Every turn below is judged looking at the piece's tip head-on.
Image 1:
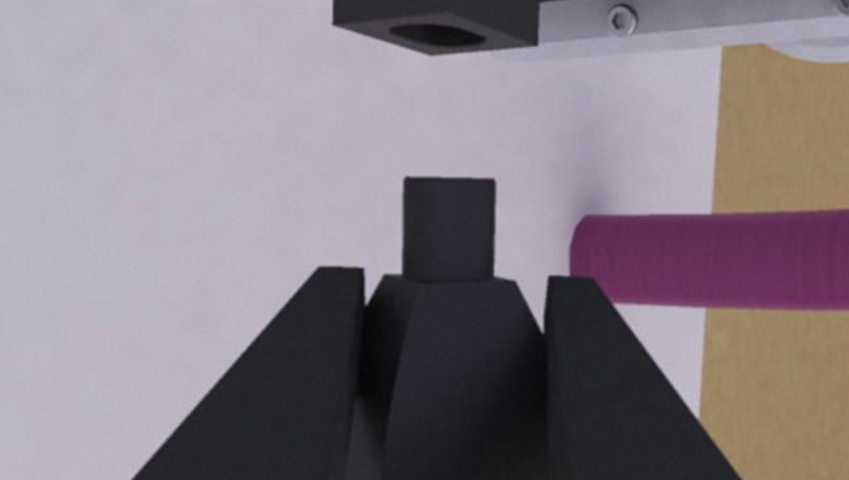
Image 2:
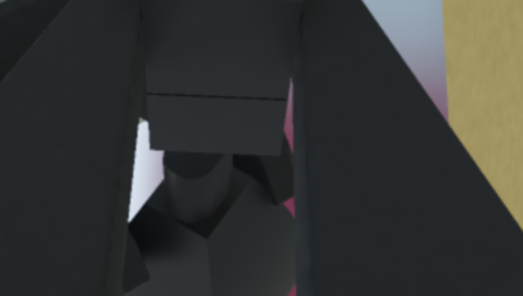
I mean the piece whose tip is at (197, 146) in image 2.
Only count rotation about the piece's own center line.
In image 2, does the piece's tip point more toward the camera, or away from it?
Toward
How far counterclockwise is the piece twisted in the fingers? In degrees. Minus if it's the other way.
25
